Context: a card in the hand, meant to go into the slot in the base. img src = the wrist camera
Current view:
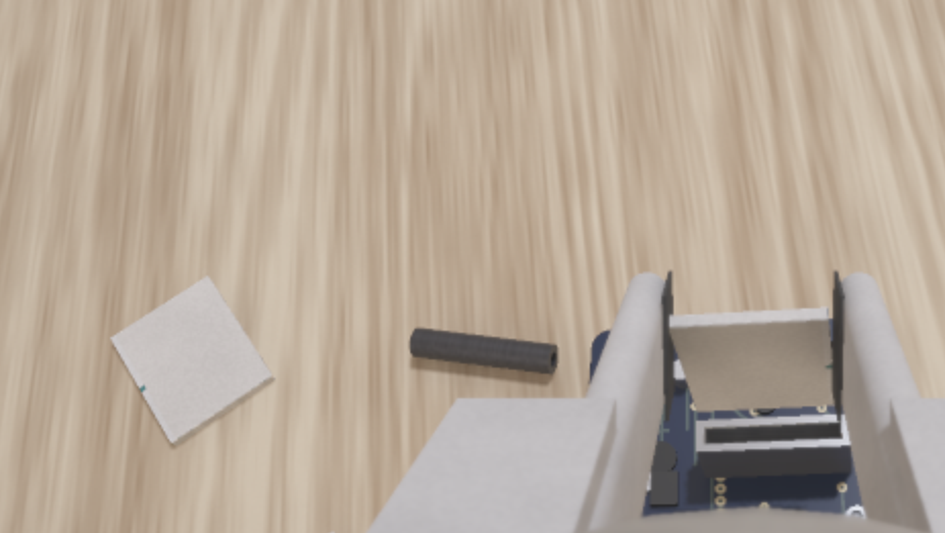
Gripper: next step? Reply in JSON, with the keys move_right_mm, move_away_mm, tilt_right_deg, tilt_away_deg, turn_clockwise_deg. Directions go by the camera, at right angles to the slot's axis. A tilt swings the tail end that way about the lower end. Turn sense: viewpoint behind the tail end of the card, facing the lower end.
{"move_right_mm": 0.0, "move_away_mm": 0.1, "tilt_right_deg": 0, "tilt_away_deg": 0, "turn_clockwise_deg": 0}
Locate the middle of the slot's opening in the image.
(772, 432)
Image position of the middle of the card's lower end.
(766, 403)
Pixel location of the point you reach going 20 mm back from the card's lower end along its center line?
(755, 352)
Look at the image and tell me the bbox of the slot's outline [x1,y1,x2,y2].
[704, 422, 841, 443]
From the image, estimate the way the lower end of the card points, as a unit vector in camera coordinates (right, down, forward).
[0.10, 0.44, 0.89]
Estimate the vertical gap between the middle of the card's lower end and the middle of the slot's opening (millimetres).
13.5
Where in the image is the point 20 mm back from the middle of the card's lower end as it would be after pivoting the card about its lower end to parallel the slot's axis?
(755, 352)
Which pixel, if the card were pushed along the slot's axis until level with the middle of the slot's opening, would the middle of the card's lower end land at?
(772, 433)
